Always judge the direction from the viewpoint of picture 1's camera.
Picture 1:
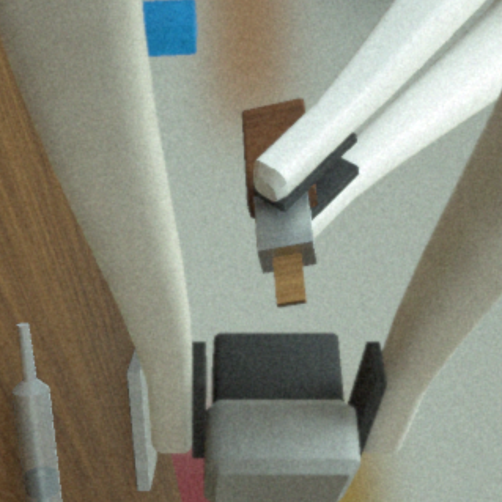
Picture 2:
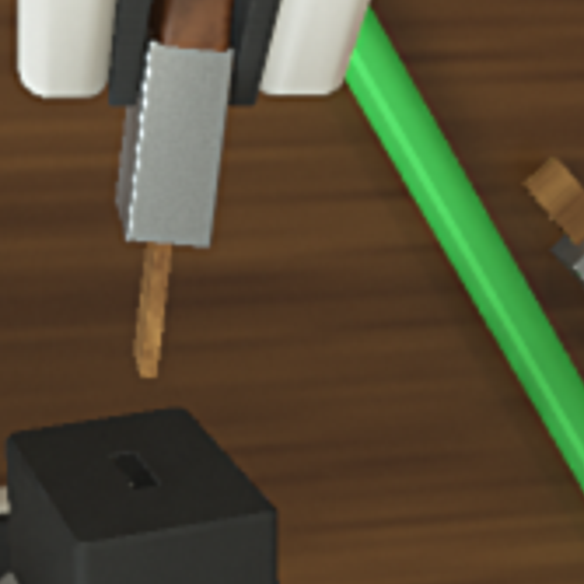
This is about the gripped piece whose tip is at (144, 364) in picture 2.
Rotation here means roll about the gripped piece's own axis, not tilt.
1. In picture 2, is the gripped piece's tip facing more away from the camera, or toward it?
Away
